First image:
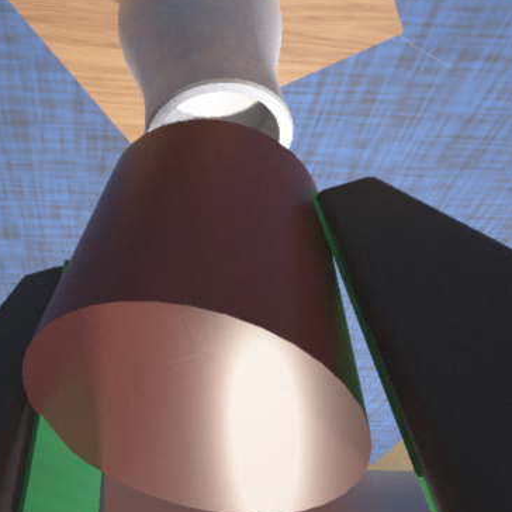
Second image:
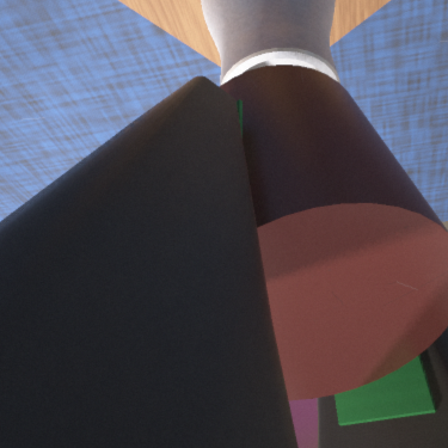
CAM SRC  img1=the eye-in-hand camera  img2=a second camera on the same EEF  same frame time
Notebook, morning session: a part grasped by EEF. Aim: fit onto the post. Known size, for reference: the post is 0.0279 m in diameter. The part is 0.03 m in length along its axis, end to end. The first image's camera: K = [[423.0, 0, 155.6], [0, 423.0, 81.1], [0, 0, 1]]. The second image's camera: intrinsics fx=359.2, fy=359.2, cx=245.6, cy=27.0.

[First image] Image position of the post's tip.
(218, 141)
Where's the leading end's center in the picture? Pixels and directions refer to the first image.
(210, 209)
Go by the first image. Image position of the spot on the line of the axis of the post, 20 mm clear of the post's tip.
(235, 233)
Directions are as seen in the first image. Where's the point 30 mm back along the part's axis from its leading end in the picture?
(183, 417)
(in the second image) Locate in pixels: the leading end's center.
(275, 142)
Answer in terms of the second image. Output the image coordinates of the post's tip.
(280, 96)
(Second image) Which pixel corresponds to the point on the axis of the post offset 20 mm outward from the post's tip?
(290, 176)
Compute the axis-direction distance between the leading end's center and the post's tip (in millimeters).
14 mm
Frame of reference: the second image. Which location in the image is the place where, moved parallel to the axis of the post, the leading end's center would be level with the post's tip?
(270, 89)
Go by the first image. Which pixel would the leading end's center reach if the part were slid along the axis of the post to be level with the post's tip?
(202, 147)
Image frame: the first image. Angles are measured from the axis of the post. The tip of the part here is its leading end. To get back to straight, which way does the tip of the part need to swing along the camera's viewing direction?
Toward the camera
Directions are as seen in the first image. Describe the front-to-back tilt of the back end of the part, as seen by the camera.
Leaning toward the camera
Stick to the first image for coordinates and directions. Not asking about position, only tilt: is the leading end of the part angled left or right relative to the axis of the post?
right
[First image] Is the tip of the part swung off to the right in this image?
Yes.
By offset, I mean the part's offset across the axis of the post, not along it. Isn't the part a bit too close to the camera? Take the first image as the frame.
No
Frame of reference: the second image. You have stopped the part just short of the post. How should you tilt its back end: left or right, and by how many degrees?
Left, 7.3°
